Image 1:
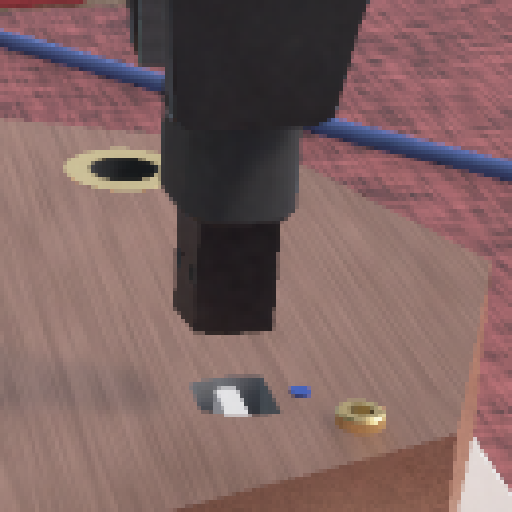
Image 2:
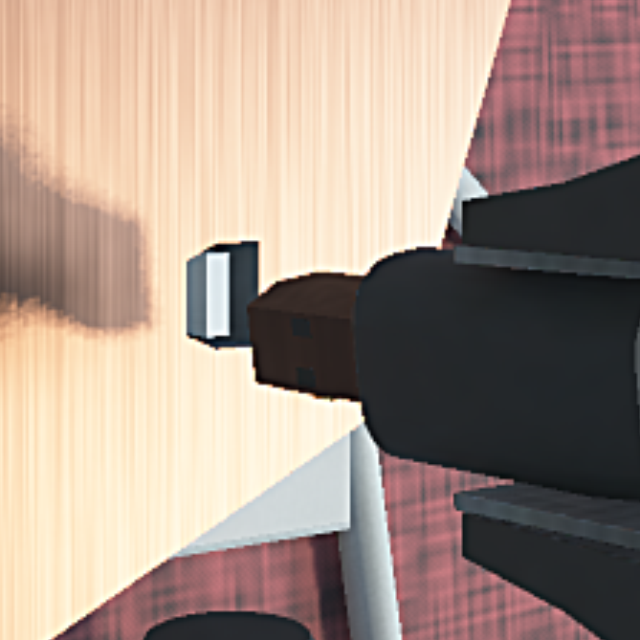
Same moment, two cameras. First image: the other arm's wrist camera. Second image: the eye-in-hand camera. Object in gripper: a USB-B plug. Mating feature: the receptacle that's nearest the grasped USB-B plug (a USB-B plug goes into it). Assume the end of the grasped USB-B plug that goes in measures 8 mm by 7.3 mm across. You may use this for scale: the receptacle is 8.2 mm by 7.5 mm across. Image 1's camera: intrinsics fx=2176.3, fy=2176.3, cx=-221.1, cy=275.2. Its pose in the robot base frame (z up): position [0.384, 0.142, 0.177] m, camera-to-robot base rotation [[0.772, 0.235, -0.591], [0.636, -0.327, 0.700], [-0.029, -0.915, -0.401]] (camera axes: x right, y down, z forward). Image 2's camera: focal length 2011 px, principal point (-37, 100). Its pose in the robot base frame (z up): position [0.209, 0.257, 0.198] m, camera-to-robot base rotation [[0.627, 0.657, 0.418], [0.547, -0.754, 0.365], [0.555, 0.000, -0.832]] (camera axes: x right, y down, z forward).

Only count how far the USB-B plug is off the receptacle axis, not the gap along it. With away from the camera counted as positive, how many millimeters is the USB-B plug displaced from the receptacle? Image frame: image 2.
-2 mm
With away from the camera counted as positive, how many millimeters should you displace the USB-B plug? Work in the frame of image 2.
2 mm
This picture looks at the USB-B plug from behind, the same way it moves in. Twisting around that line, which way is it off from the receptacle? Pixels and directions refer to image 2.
Counterclockwise.
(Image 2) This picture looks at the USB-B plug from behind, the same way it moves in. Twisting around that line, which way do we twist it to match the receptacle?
Clockwise.
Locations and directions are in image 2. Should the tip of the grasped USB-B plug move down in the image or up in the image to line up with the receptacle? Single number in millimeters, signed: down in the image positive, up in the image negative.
-2
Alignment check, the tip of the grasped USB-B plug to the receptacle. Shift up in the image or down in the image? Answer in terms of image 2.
up
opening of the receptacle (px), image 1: (233, 396)
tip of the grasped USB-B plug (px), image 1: (220, 318)
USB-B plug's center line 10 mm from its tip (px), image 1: (226, 219)
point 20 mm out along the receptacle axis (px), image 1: (244, 203)
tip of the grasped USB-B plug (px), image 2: (285, 333)
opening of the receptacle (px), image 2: (223, 295)
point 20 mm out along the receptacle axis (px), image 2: (415, 319)
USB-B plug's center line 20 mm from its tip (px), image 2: (499, 363)
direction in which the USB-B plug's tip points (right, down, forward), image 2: [-0.55, 0.00, 0.83]
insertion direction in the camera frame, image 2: [-0.55, 0.00, 0.83]
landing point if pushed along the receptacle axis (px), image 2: (202, 322)
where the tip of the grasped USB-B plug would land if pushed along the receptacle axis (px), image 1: (215, 405)
